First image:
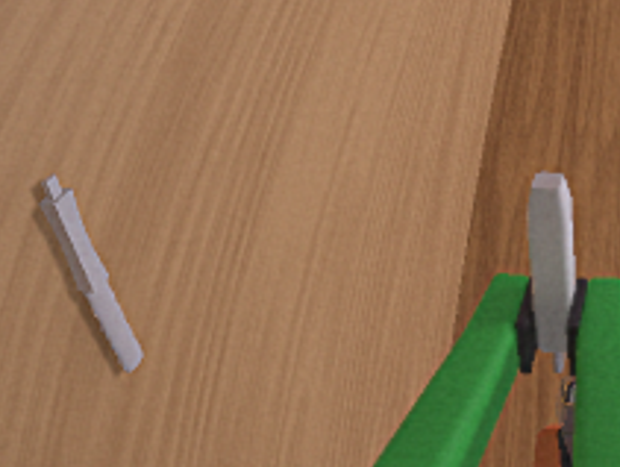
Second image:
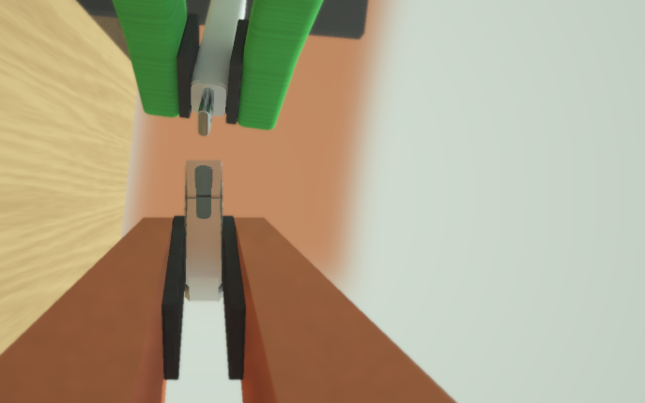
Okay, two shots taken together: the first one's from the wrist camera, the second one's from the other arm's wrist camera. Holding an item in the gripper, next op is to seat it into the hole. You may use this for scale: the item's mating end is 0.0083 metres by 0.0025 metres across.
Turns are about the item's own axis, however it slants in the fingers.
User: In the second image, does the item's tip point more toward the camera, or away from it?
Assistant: toward
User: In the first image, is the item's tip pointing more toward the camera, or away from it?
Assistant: away
